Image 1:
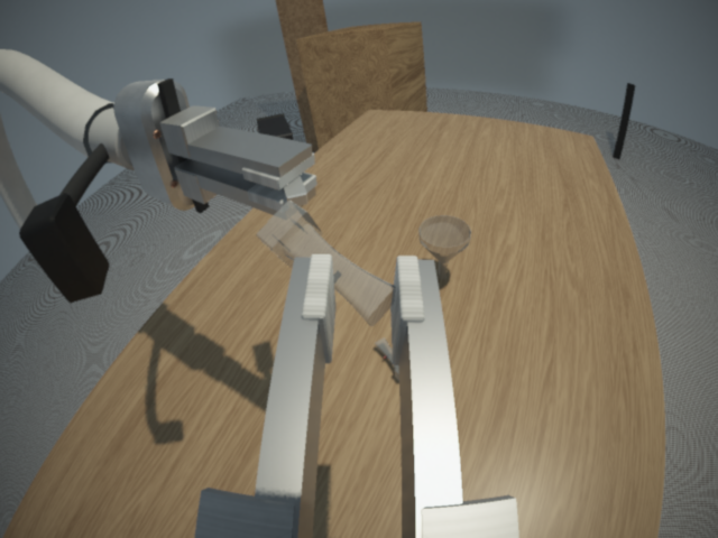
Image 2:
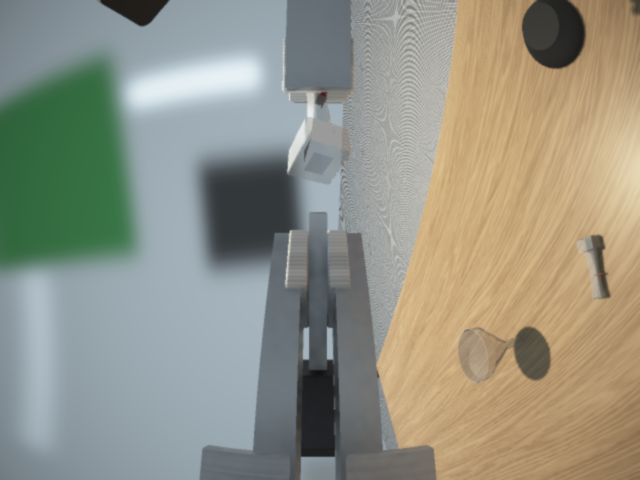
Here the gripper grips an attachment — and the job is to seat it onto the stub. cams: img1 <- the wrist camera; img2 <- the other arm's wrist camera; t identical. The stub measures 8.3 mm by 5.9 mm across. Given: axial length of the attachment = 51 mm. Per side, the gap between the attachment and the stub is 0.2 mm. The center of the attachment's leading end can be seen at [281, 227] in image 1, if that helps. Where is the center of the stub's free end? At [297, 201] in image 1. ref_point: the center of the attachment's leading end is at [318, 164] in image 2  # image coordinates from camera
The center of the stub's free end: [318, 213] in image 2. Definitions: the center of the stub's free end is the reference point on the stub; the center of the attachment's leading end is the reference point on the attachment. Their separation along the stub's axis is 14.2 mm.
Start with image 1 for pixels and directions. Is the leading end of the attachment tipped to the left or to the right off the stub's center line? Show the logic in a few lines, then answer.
Leading end at [281, 227]
50 mm back along its center line: [382, 306]
If it were straight, that would be at [314, 341]
The difference has a component of 77.2 px to the right
At about 3.63 px/mm, that's 77.2 / 3.63 = 21.3 mm
Its tail end leans asin(21.3 / 50) = 25° that way, so its leading end points to the left
=> Left
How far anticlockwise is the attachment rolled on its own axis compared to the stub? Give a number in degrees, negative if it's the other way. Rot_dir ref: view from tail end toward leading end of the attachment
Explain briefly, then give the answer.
Across its leading end, its midline runs from [265, 245] to [297, 210]
Matched to the stub, that would run from [262, 239] to [300, 217]
So it's rolled about 23° anticlockwise
=> 23
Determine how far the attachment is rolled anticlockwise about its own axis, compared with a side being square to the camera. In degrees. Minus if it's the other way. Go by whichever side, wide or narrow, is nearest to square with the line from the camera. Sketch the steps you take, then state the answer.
Across its leading end, its midline runs from [265, 245] to [297, 210]
Square to the camera, that would run from [267, 246] to [296, 209]
So it's rolled about 8° clockwise
=> -8
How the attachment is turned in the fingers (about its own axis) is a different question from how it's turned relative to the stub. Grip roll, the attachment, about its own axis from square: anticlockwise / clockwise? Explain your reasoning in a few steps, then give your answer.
Across its leading end, its midline runs from [265, 245] to [297, 210]
Square in the fingers, that would run from [262, 238] to [300, 217]
So it's rolled about 24° anticlockwise
=> Anticlockwise
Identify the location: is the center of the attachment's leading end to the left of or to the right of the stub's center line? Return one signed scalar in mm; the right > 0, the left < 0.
-8.9
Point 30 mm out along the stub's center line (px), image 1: [315, 249]
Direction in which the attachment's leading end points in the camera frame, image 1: [-0.70, -0.52, 0.49]
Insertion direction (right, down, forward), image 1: [-0.32, -0.70, 0.63]
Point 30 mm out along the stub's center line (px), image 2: [318, 129]
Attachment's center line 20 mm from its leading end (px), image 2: [317, 122]
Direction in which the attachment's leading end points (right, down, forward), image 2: [0.01, 0.89, -0.45]
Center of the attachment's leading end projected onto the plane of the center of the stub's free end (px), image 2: [318, 209]
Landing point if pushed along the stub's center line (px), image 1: [276, 206]
